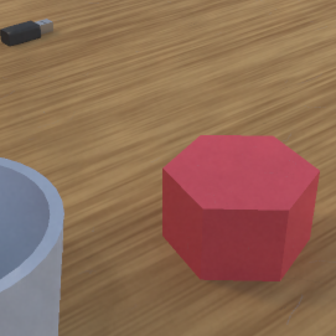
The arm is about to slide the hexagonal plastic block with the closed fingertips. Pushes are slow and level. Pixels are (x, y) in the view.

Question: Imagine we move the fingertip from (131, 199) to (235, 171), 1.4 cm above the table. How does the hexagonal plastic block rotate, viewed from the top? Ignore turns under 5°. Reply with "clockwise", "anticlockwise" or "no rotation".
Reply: clockwise
